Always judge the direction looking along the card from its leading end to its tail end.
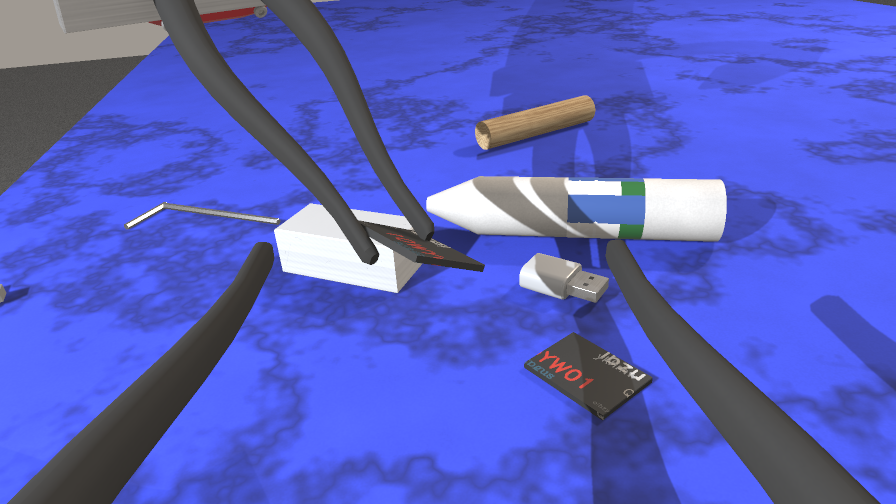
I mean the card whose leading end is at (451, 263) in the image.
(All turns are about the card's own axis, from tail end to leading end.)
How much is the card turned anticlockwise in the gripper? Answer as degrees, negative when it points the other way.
-28
